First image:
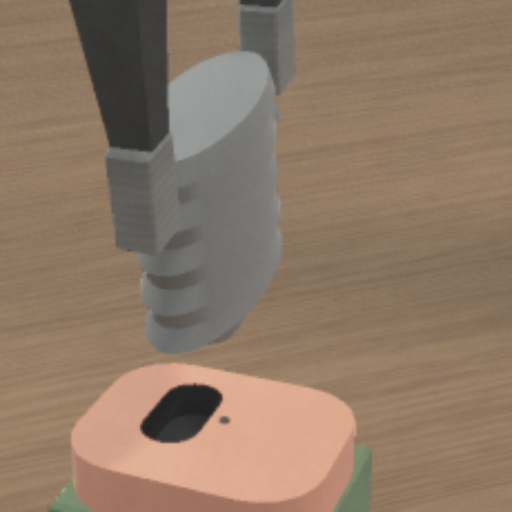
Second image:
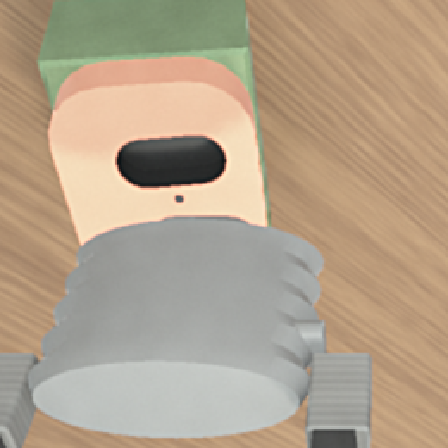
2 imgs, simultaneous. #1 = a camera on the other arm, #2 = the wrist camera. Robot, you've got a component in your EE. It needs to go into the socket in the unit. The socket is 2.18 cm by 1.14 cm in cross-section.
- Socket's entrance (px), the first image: (182, 412)
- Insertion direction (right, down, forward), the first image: [0.05, 0.90, 0.43]
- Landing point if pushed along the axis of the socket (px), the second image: (206, 182)
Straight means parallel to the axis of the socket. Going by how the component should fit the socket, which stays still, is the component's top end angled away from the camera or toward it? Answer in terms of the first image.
The top end is angled 8 degrees toward the camera.
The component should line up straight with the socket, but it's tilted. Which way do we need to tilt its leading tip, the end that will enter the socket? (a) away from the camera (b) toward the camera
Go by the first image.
b
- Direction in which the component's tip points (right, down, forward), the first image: [0.11, 0.83, 0.54]
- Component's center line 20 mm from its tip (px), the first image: (211, 218)
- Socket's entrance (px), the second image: (171, 162)
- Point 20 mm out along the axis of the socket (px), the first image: (179, 317)
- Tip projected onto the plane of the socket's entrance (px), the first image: (220, 402)
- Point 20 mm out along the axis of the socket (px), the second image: (168, 220)
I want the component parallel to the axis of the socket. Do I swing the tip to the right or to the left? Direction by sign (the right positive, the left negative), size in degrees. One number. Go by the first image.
-3
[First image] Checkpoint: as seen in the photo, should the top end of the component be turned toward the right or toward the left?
right
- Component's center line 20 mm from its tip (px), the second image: (189, 307)
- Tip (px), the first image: (218, 312)
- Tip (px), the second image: (205, 238)
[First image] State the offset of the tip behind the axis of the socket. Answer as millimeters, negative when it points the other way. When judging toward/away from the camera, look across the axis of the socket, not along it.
3.4
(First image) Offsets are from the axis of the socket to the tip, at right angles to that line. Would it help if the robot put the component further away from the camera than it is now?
No
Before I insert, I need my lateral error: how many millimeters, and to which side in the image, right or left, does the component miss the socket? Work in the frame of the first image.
7.1 mm, right
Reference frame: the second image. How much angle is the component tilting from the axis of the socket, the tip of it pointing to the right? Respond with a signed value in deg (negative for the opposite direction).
8
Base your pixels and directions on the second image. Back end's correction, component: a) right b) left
a
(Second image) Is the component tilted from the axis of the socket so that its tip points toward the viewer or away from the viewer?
Toward
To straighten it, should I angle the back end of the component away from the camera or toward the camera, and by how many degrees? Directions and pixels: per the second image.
Toward the camera, 2 degrees
